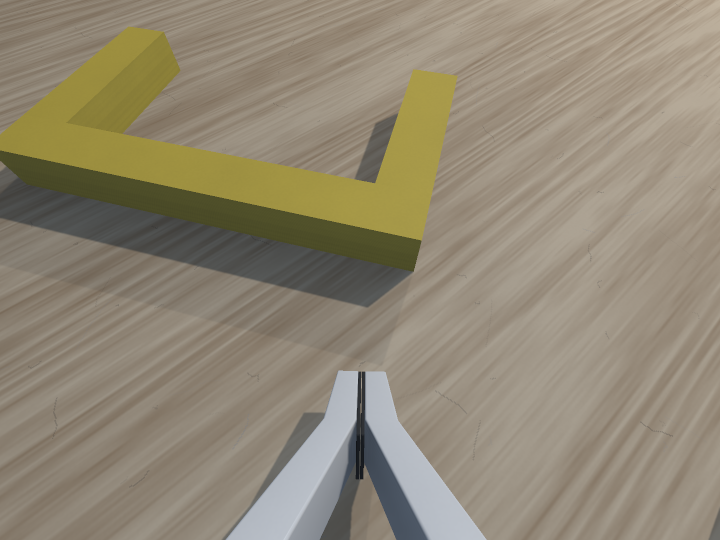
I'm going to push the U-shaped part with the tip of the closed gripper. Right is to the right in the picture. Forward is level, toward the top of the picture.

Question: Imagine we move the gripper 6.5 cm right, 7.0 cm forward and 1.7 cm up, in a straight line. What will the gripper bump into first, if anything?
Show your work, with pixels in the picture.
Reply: Path of the gripper's tip: [361, 391] to [548, 170]
Height above the table: 0.6 cm to 2.3 cm
Nothing is in the way.
Answer: Nothing
